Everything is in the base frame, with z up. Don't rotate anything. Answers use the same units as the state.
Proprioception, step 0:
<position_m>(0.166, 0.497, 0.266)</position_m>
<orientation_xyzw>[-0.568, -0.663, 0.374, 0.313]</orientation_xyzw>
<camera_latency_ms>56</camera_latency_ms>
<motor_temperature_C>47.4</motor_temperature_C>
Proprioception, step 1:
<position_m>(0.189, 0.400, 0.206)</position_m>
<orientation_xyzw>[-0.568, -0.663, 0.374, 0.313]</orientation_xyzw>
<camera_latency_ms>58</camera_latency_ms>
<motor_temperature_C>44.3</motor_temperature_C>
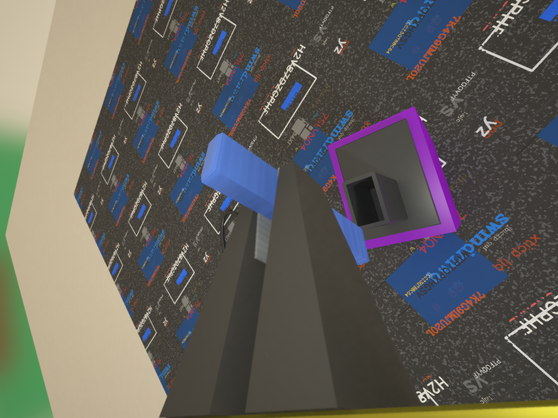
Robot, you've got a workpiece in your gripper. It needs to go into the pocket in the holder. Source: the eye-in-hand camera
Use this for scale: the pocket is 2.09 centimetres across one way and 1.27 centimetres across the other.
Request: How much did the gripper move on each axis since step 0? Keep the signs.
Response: (0.023, -0.097, -0.060)
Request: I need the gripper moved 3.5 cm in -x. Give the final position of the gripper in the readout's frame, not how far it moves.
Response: (0.154, 0.400, 0.206)
